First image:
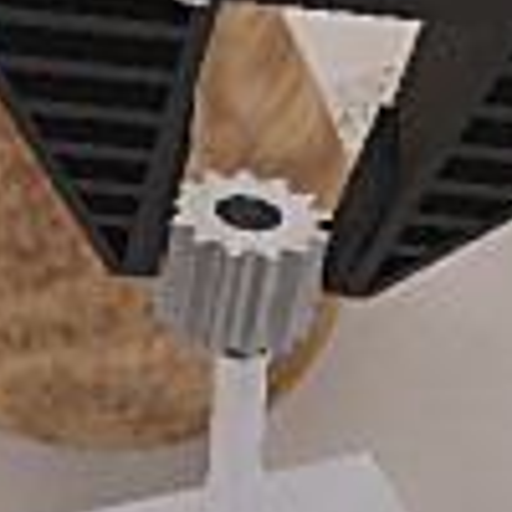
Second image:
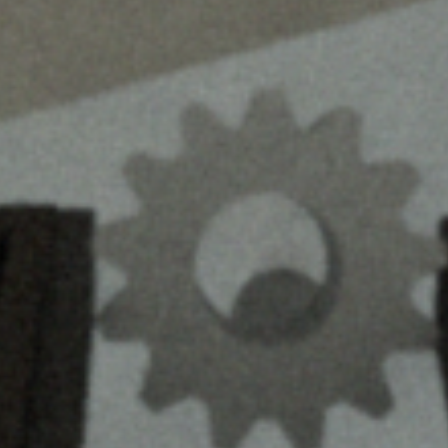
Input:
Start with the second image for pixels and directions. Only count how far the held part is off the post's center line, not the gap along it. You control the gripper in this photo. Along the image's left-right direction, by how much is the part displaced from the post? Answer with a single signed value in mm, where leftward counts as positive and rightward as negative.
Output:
+1.4 mm
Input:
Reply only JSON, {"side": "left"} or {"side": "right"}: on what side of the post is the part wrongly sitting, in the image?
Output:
{"side": "left"}
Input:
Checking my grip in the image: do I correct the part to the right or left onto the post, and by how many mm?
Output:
Right, 1.4 mm
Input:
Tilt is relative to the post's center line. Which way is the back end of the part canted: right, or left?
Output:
It's canted right.
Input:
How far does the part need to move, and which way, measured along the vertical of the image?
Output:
4.5 mm toward the bottom
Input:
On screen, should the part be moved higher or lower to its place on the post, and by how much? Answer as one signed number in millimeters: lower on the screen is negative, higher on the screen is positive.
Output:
-4.5 mm
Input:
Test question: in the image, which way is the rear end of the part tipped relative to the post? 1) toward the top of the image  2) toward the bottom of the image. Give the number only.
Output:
1
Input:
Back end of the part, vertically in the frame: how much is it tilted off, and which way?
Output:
4°, up
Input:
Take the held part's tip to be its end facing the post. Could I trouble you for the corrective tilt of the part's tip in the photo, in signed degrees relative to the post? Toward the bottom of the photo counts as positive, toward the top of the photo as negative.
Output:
-4°
